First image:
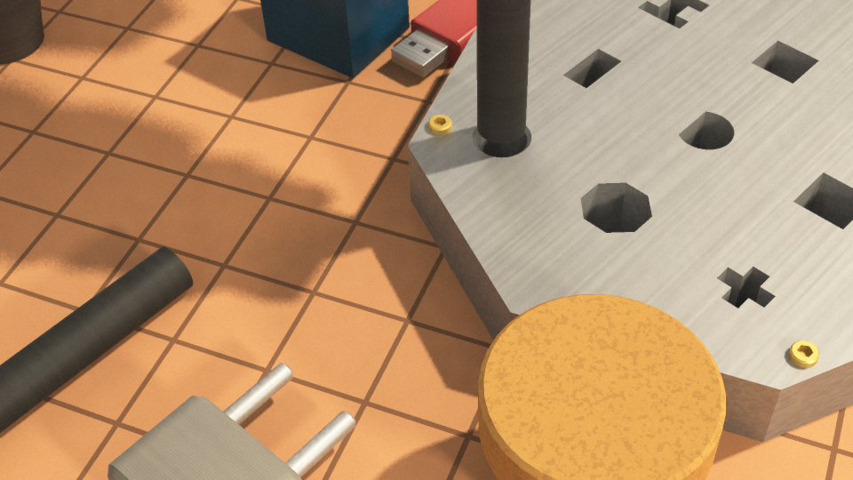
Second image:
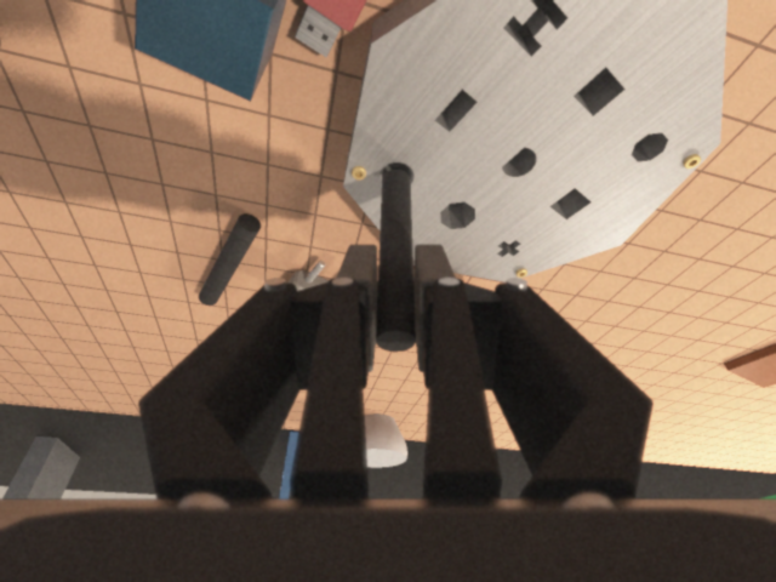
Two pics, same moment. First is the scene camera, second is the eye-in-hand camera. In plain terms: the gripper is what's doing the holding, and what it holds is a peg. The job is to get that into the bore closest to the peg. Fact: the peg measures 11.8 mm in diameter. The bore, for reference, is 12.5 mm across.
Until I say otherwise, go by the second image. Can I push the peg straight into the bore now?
Yes. It's lined up and straight, so push it straight in.
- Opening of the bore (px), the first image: [501, 137]
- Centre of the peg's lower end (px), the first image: [501, 126]
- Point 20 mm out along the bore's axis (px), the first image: [503, 73]
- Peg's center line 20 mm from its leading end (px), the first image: [502, 61]
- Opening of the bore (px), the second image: [396, 176]
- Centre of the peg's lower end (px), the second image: [396, 181]
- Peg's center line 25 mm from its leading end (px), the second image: [396, 223]
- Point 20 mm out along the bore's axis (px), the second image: [396, 208]
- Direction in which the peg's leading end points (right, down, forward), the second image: [0.00, -0.79, 0.62]
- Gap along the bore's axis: 3.4 mm
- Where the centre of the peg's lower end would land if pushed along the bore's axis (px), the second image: [396, 176]
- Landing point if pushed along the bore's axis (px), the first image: [501, 136]
